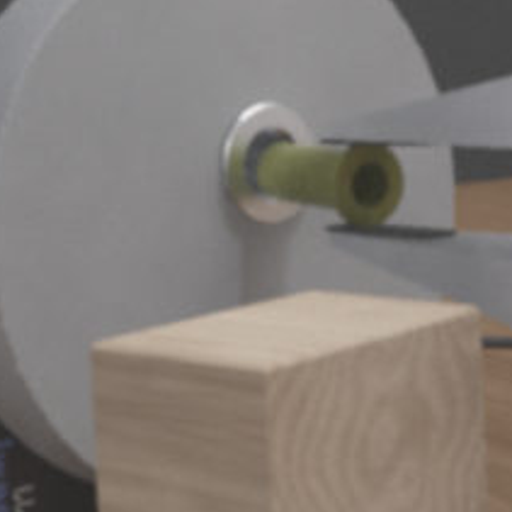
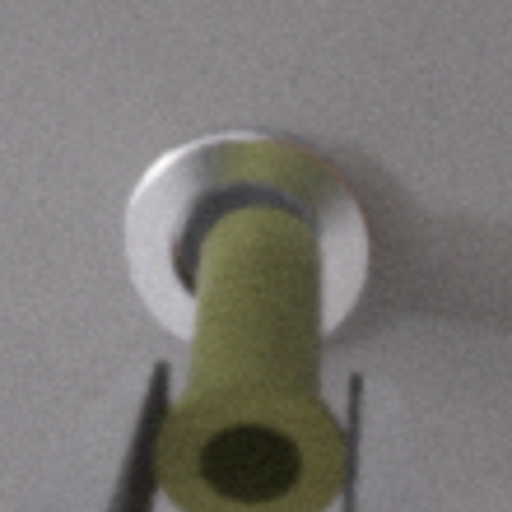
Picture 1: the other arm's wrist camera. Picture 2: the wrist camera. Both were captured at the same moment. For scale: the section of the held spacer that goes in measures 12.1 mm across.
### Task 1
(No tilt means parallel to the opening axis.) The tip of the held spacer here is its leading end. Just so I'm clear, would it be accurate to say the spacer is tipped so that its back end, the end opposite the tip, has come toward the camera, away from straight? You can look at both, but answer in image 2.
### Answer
No

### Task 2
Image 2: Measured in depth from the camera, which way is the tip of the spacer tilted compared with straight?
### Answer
Toward the camera

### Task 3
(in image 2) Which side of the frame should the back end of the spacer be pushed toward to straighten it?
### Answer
Left

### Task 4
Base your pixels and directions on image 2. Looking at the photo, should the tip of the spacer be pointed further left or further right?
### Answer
It should be pointed further right.

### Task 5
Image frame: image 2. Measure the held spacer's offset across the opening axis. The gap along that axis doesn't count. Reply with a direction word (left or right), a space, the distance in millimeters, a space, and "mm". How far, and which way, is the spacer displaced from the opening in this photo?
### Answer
right 2 mm

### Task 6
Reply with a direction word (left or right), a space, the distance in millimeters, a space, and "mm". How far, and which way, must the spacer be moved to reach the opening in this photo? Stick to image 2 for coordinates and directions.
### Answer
left 2 mm
